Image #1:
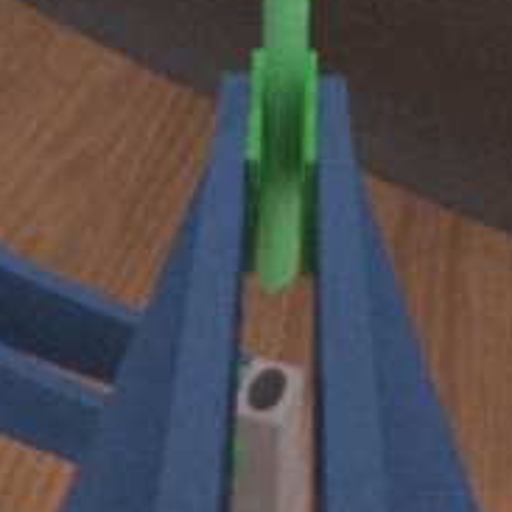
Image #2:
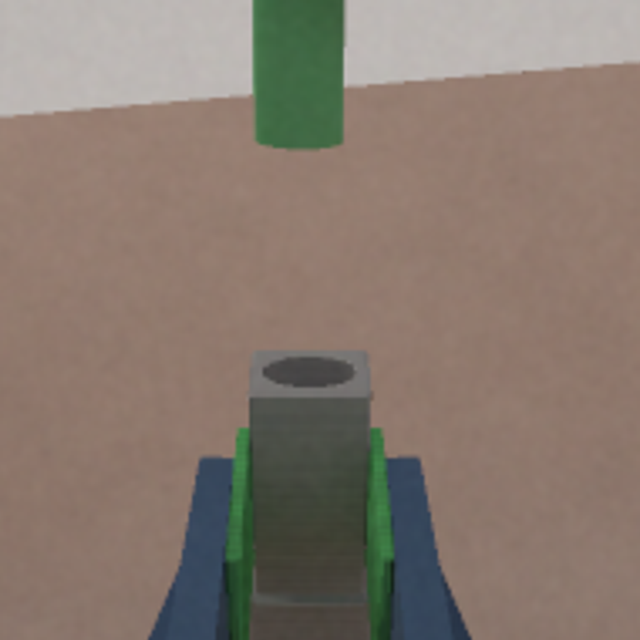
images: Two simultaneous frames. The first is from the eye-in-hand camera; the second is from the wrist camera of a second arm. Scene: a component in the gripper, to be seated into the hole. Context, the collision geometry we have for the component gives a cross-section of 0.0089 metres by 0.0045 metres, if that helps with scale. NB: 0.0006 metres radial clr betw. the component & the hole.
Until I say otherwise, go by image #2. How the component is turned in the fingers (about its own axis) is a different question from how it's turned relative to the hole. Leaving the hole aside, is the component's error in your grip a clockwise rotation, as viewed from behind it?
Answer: Yes
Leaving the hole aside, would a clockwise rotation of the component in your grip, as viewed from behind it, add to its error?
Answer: Yes
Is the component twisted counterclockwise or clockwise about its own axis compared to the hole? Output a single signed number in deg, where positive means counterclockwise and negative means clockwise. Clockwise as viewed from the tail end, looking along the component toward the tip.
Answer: -4
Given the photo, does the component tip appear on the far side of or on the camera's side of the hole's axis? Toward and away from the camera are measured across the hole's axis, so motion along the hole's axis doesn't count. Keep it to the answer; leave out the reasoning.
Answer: Far side
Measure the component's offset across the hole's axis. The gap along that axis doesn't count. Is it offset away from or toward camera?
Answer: Away
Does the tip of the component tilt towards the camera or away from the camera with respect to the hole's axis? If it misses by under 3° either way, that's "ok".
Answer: ok
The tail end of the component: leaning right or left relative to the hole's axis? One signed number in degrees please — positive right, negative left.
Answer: 0
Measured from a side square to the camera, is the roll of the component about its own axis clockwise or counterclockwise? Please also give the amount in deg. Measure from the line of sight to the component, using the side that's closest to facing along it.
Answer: 5° clockwise
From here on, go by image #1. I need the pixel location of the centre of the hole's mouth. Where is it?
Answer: [266, 388]
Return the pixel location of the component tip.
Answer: [278, 271]
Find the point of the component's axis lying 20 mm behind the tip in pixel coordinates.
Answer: [281, 168]
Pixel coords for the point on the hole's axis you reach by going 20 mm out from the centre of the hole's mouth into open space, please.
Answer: [267, 307]
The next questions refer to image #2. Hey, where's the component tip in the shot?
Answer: [298, 140]
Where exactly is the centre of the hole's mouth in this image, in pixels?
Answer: [309, 371]
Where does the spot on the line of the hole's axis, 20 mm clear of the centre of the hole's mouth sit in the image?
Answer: [309, 209]
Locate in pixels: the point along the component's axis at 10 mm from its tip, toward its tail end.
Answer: [298, 45]
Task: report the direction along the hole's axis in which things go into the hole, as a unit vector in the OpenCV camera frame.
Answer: [0.00, 0.92, 0.39]
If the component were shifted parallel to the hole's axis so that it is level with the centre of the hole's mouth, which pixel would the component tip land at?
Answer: [299, 364]
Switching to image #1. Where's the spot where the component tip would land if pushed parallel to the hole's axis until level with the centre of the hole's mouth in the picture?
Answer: [276, 386]
